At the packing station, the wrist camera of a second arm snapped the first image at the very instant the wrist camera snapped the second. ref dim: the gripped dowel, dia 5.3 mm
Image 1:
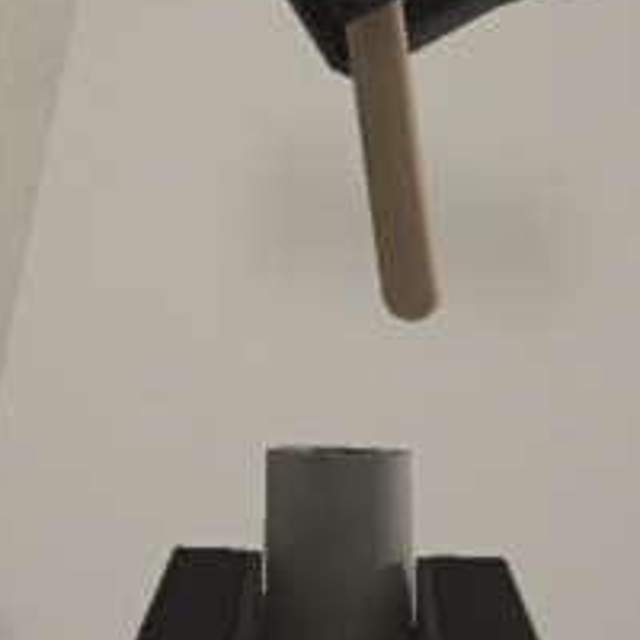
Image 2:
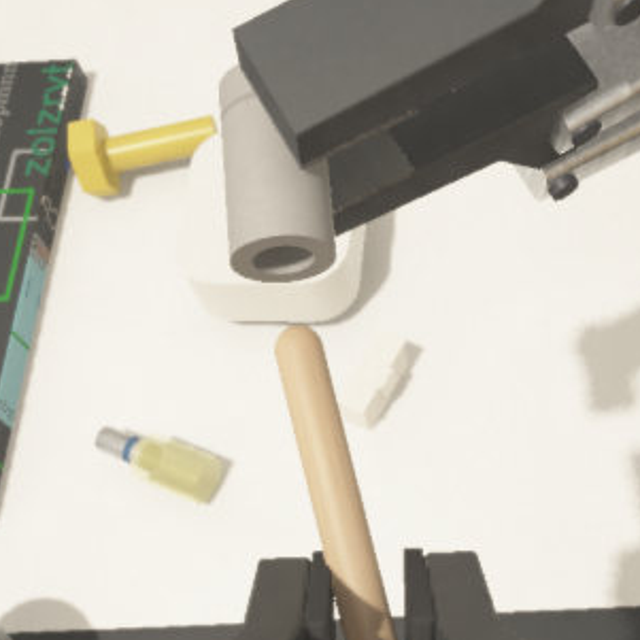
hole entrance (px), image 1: (338, 450)
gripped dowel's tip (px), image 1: (415, 320)
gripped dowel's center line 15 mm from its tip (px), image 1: (392, 151)
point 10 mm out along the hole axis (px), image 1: (339, 333)
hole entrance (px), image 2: (283, 260)
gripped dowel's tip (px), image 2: (293, 326)
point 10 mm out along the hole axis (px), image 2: (289, 340)
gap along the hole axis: 11 mm
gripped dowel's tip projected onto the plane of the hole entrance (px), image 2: (285, 232)
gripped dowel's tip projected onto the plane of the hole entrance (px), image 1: (417, 453)
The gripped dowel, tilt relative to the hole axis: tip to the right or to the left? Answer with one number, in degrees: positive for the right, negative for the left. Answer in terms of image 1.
7
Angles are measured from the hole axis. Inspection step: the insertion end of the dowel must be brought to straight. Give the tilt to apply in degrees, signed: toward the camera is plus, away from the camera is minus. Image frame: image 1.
9°
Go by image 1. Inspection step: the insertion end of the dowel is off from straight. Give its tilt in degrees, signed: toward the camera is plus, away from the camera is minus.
-9°
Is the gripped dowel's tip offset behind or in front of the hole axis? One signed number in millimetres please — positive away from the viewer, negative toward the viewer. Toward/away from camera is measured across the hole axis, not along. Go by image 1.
-1
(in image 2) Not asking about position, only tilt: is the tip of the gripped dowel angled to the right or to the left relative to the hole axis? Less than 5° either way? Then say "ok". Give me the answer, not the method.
left
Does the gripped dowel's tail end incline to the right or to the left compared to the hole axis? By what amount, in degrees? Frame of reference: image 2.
right, 9°
